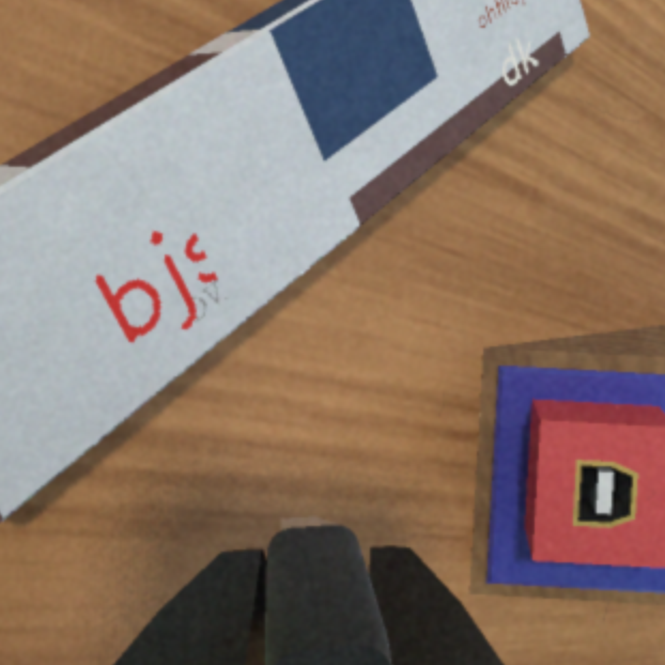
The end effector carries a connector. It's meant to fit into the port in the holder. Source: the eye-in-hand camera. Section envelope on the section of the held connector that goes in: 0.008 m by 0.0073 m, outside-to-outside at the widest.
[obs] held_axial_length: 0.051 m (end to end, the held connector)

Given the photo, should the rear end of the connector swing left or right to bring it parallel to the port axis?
left
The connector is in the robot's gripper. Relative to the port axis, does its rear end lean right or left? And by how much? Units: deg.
10° right
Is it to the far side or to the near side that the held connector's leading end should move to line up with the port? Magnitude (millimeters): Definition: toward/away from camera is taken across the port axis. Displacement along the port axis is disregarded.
3.9 mm to the far side
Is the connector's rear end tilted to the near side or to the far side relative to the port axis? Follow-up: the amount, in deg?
4° to the near side
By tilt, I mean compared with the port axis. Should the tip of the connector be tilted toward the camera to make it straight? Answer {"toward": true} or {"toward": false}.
{"toward": true}
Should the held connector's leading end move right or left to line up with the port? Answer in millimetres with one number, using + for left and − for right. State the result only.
-41.6
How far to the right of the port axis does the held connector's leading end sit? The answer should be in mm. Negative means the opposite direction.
-41.6
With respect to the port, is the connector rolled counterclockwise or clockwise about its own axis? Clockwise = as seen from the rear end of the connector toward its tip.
counterclockwise
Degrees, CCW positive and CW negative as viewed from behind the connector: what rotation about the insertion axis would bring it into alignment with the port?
-5°
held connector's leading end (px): (310, 547)
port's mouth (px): (605, 494)
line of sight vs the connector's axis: 15°
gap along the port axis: 25.5 mm
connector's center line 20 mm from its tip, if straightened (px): (287, 610)
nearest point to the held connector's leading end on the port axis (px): (635, 553)
